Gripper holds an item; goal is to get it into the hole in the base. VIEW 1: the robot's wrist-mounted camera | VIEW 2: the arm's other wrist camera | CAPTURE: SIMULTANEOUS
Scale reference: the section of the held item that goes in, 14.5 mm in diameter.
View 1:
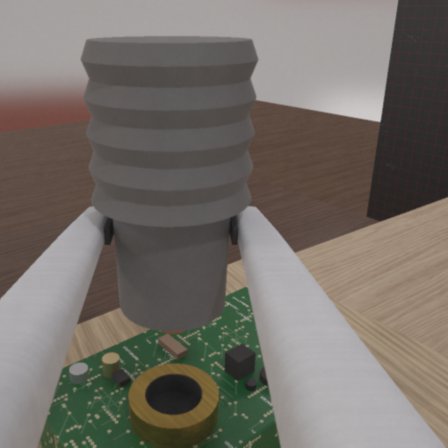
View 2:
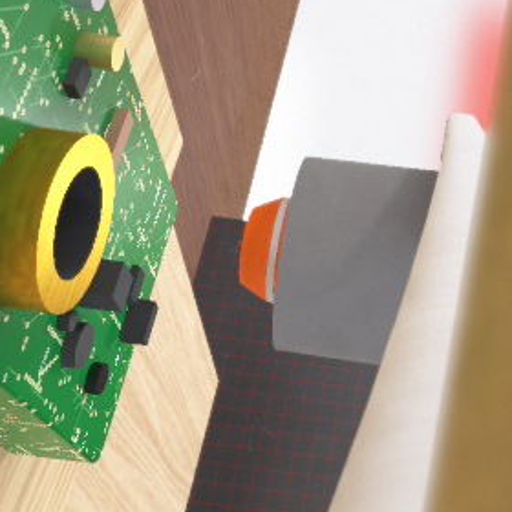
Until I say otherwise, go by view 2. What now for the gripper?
It's lined up and straight, so guide it straight in.
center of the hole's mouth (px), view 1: (173, 393)
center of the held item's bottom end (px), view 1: (172, 320)
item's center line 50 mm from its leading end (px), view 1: (170, 129)
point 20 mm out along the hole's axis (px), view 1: (173, 332)
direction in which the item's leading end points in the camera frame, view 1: [0.00, 0.93, 0.37]
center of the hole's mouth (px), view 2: (79, 222)
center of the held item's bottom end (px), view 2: (248, 244)
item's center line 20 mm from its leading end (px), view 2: (390, 263)
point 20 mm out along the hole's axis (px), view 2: (222, 241)
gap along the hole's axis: 24 mm
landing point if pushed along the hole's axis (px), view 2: (79, 222)
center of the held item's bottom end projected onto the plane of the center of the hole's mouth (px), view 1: (173, 393)
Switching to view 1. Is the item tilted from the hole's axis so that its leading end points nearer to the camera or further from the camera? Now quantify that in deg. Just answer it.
0°
